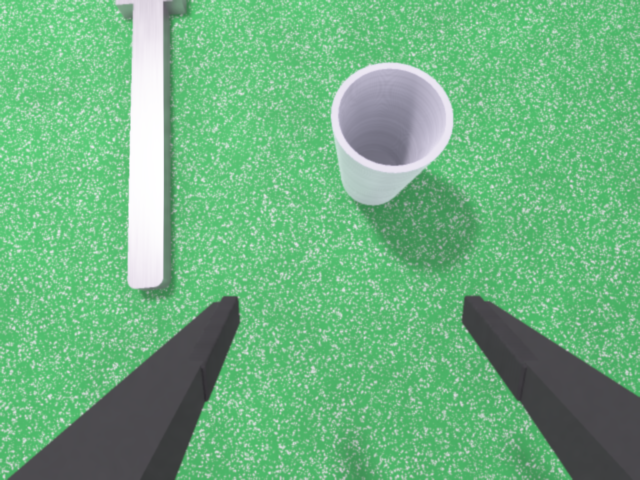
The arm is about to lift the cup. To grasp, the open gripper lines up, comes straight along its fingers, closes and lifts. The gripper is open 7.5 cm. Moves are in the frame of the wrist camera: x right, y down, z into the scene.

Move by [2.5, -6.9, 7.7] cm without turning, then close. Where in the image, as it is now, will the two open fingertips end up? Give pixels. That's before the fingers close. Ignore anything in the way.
[316, 155] and [455, 154]

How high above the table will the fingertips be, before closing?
6.0 cm

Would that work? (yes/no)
yes

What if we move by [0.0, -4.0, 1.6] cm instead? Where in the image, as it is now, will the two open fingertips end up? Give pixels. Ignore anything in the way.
[248, 197] and [446, 196]
